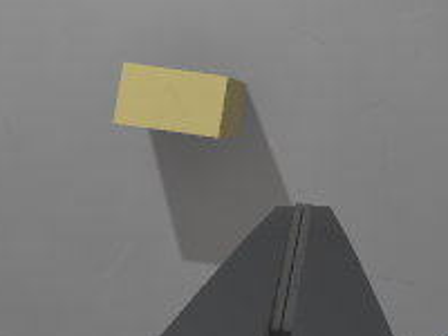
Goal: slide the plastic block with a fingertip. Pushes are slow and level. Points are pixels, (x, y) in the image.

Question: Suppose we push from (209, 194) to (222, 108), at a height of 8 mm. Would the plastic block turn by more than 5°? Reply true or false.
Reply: true
